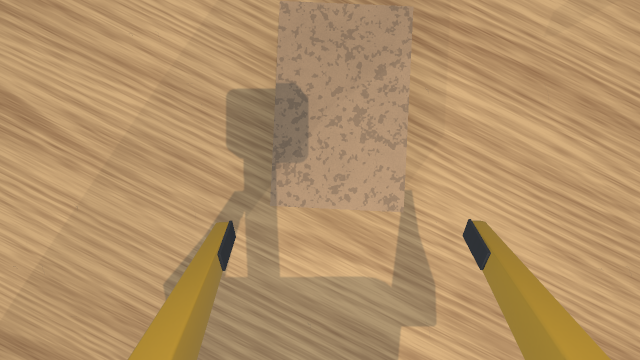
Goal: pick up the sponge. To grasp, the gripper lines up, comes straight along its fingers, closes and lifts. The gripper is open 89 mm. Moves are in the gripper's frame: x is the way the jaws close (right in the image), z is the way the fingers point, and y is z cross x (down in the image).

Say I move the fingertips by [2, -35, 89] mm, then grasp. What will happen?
It's held firmly, and lifts cleanly.

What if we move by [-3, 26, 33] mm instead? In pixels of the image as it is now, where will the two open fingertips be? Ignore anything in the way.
[252, 219] and [421, 218]

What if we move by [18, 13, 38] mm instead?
[290, 194] and [464, 193]

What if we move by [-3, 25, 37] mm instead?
[252, 214] and [419, 213]
